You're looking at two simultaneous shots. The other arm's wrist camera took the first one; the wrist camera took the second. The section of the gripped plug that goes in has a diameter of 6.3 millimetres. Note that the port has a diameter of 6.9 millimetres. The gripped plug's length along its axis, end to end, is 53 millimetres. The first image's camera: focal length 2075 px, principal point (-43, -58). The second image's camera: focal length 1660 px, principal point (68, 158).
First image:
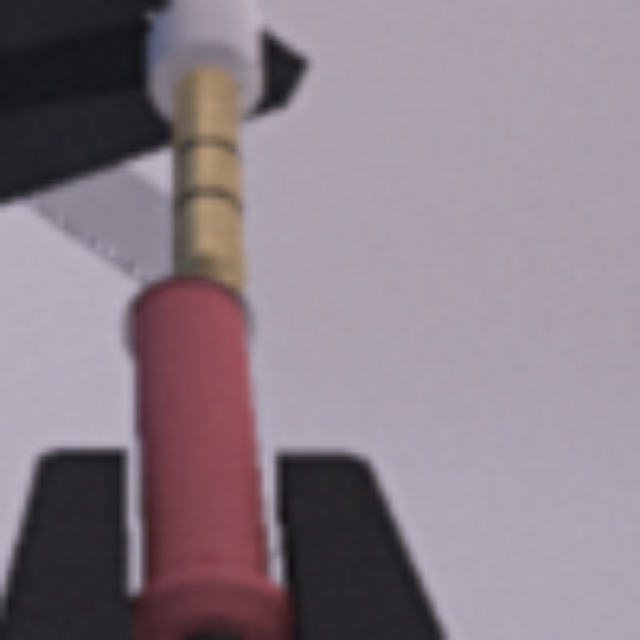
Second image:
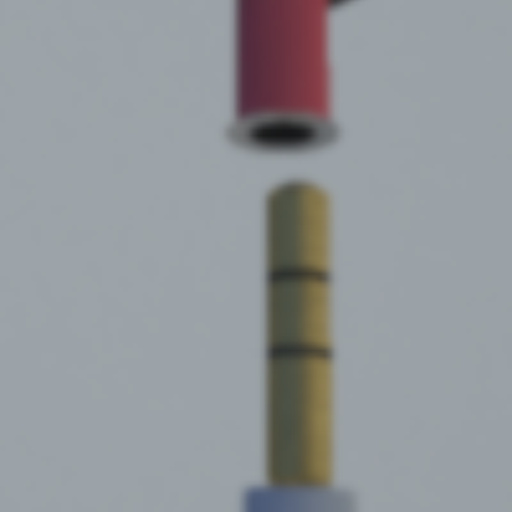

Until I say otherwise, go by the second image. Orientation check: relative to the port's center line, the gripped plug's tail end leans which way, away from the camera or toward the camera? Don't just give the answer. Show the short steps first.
If it were straight, the gripped plug would be seen about 70° from end-on
It's seen about 74° from end-on
Its tail end leans 74 - 70 = 4° away from the camera, so its leading end points toward the camera
So: away

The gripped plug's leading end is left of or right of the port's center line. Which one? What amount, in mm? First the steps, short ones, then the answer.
Leading end at (297, 188), port at (282, 133)
Gap along the axis ≈ 5.4 mm
Pushed straight in, it lands at (297, 138)
Its miss has a component of 14.8 px right
Scale that way ≈ 9.99 px/mm
Offset = 14.8 / 9.99 = 1.5 mm
So: right, 1.5 mm

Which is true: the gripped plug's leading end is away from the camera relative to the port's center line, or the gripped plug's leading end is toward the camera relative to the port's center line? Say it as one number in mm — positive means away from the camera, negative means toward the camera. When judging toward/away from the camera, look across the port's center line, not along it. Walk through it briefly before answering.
The second image: leading end at (297, 188), port at (282, 133)
The first image: leading end at (209, 288), port at (188, 329)
Let g be the gap along the axis, d the offset away from the second image's camera, and s the offset to the right in the second image
s ≈ 1.5 mm
In the second image it looks 5.5 mm out along the axis: 0.93 g + 0.37 d = 5.5
In the first image it looks 2.1 mm across the axis (right is positive): 0.74 d + 0.68 s = 2.1
Solving: g = 5.3 mm, d = 1.5 mm
So: 1.5
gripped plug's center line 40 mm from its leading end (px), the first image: (205, 29)
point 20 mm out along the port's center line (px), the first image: (177, 190)
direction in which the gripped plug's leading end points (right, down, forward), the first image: [-0.09, 0.52, -0.85]
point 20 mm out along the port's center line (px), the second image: (283, 326)
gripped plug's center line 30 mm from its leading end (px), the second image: (299, 492)
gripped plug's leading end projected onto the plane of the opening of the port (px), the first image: (212, 328)
